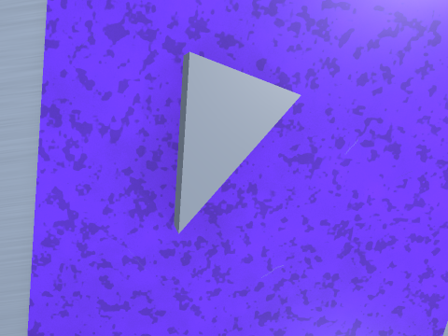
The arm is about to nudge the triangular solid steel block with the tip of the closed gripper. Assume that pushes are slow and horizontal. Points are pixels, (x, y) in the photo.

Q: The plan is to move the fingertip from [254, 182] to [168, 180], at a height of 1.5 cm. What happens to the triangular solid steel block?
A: It slides, and turns clockwise by about 35° (seen from above).
